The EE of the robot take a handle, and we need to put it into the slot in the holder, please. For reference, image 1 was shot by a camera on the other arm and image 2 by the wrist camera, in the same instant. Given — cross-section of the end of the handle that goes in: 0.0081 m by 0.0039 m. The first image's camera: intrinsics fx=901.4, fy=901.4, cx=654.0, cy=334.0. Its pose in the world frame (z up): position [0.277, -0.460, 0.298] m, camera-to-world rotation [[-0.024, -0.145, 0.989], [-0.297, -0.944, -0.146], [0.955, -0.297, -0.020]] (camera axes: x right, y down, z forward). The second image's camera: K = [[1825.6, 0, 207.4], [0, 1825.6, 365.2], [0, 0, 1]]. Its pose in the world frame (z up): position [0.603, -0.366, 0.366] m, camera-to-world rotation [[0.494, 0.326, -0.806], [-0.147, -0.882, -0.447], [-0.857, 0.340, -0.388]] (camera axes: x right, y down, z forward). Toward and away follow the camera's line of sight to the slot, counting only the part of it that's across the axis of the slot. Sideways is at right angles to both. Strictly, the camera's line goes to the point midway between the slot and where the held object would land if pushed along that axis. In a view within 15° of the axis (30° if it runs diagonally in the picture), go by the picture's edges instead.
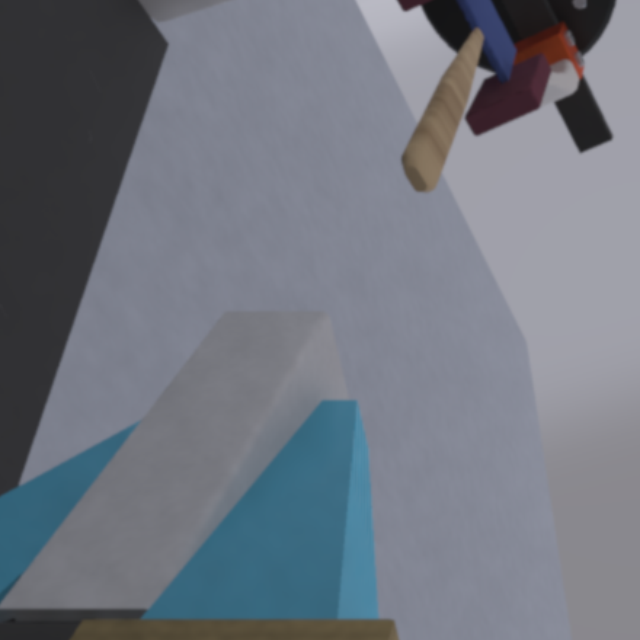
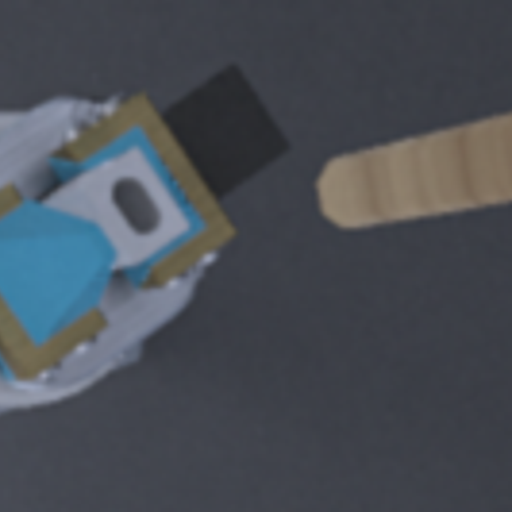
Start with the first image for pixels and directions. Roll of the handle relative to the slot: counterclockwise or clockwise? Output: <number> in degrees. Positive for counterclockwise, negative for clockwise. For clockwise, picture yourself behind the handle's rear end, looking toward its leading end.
-23.6

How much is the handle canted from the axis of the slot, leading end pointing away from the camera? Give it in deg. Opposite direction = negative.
-5.1

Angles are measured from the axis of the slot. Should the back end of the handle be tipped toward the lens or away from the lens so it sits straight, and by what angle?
Toward the lens, 5.1°

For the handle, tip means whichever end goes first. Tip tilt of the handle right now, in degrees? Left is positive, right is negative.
-2.1°

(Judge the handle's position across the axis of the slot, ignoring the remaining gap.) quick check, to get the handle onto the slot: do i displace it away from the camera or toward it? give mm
toward the camera, 8.5 mm

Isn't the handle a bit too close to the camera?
No

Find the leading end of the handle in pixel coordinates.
(415, 179)

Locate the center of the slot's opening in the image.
(291, 372)

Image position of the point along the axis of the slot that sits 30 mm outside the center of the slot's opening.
(370, 237)

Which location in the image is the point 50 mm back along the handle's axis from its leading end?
(450, 98)

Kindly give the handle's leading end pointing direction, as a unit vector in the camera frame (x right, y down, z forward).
[0.08, 0.50, -0.86]

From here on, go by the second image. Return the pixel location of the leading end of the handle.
(329, 196)

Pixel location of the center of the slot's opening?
(136, 205)

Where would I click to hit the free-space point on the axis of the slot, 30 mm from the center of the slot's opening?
(186, 187)

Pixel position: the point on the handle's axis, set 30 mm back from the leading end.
(453, 169)

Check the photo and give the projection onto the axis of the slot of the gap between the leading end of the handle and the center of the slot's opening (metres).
0.0670 m

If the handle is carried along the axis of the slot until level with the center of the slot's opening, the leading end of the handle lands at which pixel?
(183, 234)

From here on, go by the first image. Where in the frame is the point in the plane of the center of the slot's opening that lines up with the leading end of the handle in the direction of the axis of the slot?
(273, 432)

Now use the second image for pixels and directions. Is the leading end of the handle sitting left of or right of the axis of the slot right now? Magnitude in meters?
right, 0.0074 m

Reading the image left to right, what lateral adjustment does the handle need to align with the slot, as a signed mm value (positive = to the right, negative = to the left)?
-7.4 mm
